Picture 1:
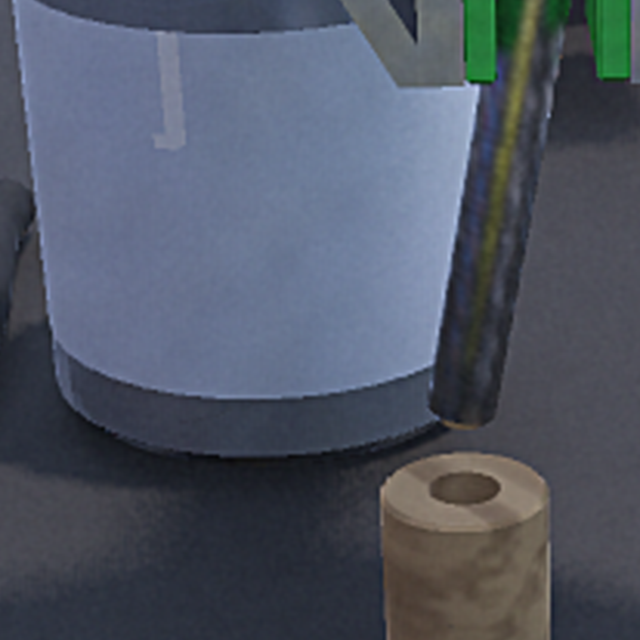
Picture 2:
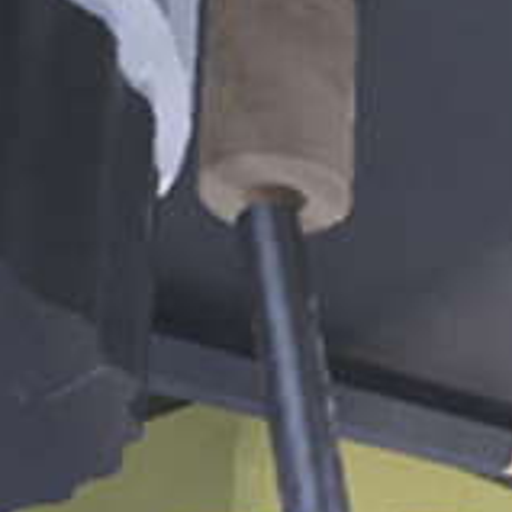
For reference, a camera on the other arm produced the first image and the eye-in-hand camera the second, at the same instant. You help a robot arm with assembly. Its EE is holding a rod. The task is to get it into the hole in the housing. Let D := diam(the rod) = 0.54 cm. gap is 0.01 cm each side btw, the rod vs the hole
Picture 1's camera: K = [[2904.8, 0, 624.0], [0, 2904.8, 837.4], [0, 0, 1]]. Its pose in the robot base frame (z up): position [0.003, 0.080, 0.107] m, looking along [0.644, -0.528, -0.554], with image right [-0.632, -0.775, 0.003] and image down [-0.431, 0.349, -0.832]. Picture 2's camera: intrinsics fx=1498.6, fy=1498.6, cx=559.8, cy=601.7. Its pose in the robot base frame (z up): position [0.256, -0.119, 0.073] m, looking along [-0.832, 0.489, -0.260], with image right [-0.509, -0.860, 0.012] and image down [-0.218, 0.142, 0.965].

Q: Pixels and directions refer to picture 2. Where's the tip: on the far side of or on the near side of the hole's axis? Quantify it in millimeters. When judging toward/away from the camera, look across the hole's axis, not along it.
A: near side, 5 mm

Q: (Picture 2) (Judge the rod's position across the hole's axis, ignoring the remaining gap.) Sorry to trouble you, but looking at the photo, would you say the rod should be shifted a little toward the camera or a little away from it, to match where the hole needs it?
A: away

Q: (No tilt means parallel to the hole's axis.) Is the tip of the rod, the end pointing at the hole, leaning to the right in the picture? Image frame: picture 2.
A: No

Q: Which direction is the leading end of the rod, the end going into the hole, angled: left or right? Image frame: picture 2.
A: left

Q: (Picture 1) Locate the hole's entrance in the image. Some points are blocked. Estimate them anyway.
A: [464, 488]

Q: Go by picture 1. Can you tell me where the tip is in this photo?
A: [459, 419]

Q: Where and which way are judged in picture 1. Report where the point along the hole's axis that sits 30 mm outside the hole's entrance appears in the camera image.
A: [452, 112]

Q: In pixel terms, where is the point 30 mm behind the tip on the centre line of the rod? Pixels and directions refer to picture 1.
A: [524, 47]

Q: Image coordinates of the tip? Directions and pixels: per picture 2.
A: [265, 208]

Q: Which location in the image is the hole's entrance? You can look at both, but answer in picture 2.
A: [275, 199]

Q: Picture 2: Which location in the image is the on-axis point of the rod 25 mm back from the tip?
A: [312, 487]

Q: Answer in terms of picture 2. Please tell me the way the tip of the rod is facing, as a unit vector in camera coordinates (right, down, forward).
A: [-0.20, -0.95, 0.24]

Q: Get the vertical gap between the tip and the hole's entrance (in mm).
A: 4 mm

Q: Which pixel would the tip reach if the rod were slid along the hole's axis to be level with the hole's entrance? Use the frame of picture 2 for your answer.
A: [267, 170]

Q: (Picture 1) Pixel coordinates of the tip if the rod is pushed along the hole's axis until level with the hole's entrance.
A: [460, 461]

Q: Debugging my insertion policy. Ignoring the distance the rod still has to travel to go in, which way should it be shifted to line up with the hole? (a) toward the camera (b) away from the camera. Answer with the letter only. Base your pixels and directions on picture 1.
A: a
